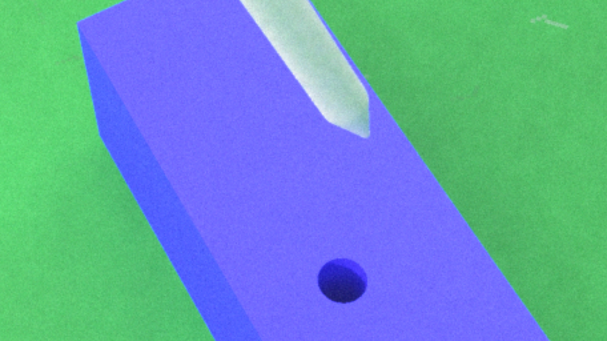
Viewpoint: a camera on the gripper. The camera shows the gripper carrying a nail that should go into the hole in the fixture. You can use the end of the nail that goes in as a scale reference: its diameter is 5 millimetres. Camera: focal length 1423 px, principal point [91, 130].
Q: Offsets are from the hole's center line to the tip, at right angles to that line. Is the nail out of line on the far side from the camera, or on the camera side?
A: On the camera side, 1 mm.
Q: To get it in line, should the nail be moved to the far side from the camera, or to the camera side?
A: To the far side from the camera, 1 mm.
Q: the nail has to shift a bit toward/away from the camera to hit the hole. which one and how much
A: away, 1 mm
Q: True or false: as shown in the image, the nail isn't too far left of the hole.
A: True
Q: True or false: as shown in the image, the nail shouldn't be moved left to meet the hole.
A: False
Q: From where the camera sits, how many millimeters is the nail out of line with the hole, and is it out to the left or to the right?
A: 1 mm, to the right
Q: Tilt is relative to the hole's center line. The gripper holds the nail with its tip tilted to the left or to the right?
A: The tip is tilted to the right.
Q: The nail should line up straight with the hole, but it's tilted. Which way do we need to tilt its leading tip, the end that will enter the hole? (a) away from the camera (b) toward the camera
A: b
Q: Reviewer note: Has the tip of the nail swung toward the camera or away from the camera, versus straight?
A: The tip has swung 5° away from the camera.
